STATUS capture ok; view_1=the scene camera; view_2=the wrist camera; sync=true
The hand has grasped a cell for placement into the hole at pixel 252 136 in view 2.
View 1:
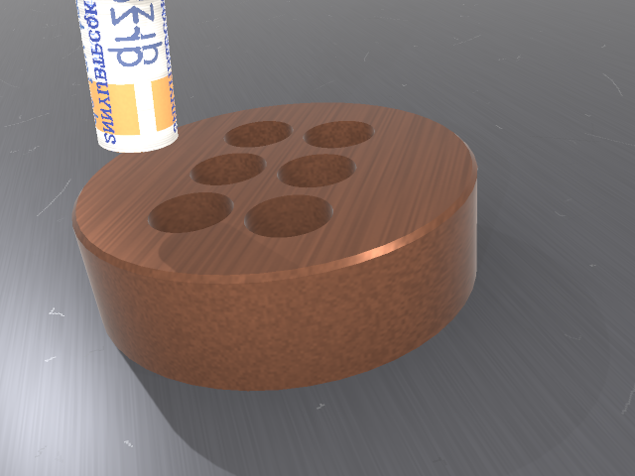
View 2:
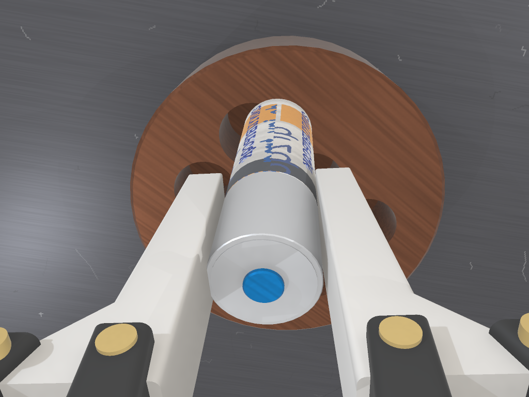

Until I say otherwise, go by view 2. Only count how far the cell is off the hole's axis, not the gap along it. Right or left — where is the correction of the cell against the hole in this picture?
Left
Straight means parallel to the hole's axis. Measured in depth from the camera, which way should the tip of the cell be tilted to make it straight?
Away from the camera
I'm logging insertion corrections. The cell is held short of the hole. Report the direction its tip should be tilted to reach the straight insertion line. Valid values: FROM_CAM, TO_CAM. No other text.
FROM_CAM
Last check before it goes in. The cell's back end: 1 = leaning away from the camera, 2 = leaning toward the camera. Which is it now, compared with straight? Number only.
1
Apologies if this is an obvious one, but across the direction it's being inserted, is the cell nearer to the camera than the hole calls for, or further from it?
nearer
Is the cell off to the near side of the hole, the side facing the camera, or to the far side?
near
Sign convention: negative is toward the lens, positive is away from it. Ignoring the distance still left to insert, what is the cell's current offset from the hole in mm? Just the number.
-8.9
